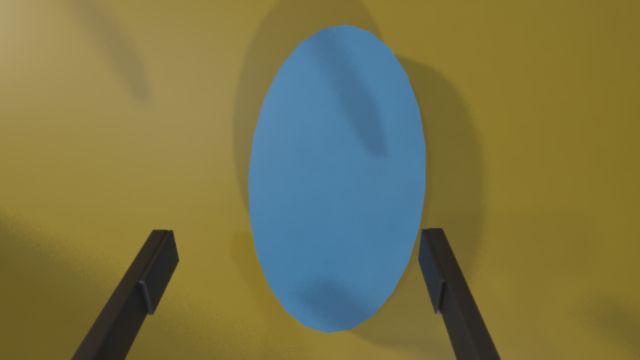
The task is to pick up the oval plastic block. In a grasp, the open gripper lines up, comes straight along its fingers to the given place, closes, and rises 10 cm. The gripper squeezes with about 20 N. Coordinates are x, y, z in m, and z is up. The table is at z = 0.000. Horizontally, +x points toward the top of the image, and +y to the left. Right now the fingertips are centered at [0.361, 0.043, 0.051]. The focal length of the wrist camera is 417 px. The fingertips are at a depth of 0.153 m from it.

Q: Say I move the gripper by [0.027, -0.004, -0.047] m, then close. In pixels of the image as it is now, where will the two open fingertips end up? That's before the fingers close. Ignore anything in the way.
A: [219, 169] and [406, 167]

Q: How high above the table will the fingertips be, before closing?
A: 0.004 m

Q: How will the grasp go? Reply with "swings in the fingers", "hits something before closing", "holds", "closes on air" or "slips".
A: hits something before closing

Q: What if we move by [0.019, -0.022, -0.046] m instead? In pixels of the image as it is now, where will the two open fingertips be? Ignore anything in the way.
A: [256, 186] and [444, 185]

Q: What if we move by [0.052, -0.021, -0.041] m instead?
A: [251, 114] and [446, 113]
